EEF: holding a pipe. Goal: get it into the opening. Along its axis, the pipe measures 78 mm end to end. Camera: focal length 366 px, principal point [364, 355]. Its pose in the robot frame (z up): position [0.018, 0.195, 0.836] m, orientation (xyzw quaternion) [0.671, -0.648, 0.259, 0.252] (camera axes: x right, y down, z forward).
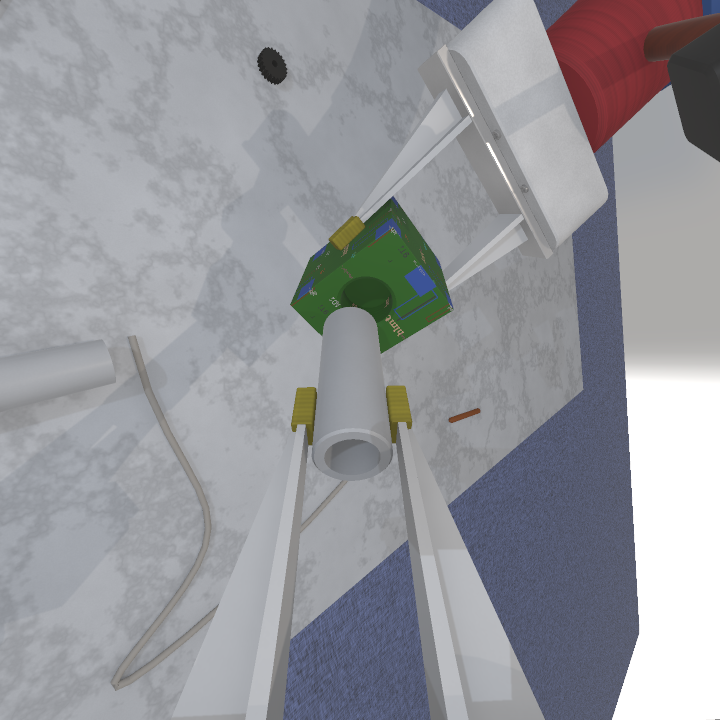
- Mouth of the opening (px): [366, 304]
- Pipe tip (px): [350, 330]
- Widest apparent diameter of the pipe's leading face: 54 px
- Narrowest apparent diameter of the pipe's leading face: 45 px
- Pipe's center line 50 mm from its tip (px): [351, 399]
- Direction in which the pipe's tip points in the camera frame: [-0.04, -0.60, 0.80]
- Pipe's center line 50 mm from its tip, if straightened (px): [340, 399]
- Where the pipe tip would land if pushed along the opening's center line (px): [352, 314]

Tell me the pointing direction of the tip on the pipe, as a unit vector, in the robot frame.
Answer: [0.61, -0.49, -0.62]

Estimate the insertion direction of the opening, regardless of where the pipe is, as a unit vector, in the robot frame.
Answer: [0.62, -0.55, -0.56]

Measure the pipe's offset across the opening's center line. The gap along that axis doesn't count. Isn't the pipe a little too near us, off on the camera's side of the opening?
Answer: No

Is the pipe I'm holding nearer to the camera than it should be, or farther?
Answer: It's farther than it should be.

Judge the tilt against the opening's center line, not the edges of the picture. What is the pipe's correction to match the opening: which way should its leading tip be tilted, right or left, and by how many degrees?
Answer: Right, 5 degrees

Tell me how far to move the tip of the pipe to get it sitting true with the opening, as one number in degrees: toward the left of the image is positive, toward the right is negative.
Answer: -5°
